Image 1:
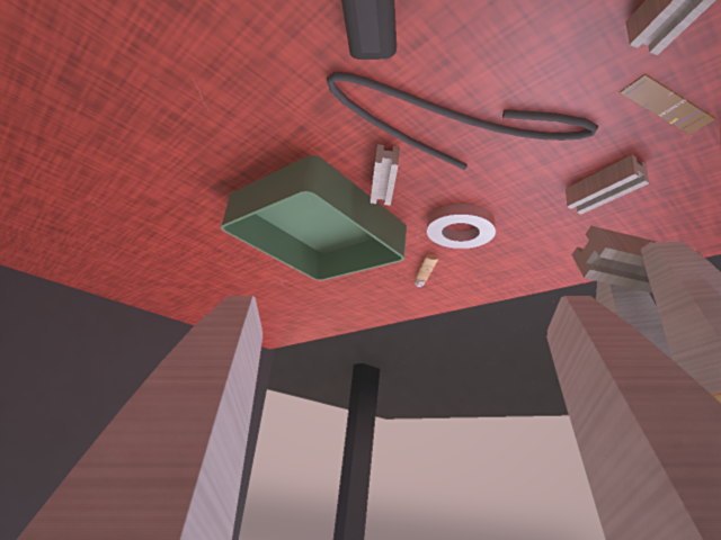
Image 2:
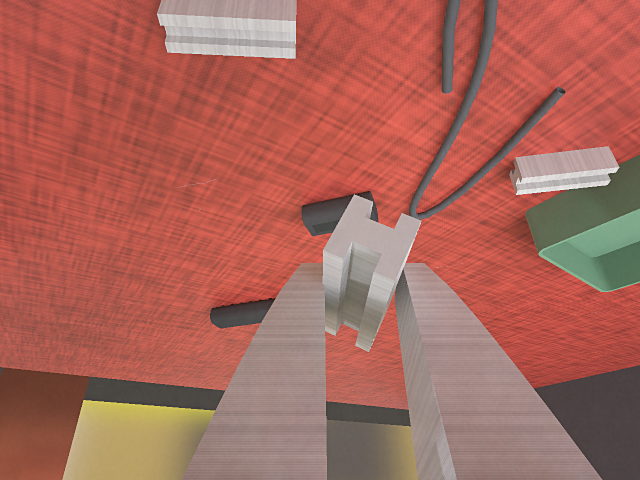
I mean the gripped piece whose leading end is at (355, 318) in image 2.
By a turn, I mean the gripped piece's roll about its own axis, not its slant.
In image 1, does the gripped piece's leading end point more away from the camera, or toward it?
toward

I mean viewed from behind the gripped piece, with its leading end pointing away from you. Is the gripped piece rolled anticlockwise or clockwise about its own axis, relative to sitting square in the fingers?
clockwise

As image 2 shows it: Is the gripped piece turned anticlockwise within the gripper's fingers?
no

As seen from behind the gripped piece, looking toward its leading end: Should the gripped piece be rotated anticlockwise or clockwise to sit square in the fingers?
anticlockwise

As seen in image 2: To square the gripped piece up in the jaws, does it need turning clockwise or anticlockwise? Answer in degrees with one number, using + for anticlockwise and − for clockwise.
26
